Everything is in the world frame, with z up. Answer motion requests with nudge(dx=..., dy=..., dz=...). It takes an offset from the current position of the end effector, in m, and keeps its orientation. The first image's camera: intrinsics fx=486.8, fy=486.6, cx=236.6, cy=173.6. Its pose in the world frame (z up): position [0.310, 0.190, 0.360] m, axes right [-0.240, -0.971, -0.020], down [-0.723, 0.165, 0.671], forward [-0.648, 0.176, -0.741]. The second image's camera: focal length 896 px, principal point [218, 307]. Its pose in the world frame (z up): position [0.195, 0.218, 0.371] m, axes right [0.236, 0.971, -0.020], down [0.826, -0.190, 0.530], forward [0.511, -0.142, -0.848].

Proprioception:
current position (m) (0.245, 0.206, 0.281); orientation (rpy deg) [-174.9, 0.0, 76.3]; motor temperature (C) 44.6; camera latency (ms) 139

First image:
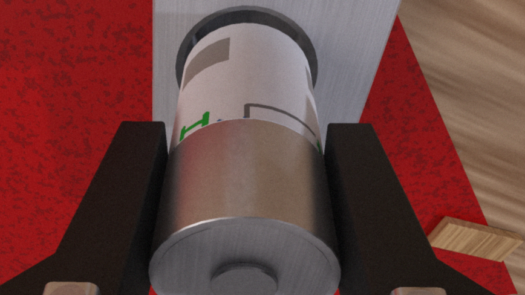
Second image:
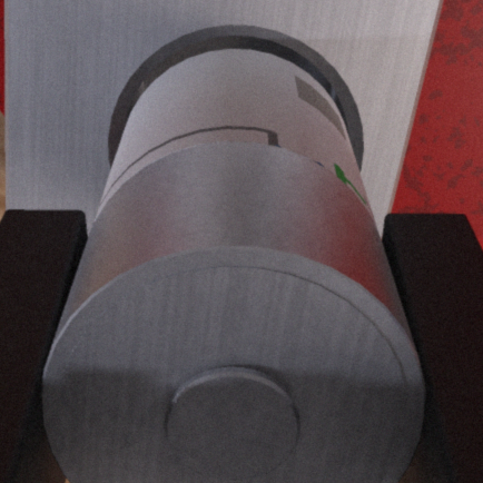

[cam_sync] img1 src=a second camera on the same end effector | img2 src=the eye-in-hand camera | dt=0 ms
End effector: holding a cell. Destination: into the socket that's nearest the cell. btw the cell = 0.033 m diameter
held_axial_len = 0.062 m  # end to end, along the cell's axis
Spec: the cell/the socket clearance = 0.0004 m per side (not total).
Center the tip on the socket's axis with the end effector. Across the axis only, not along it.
nudge(dx=0.000, dy=0.000, dz=0.000)
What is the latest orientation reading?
[-174.9, 0.0, 76.3]
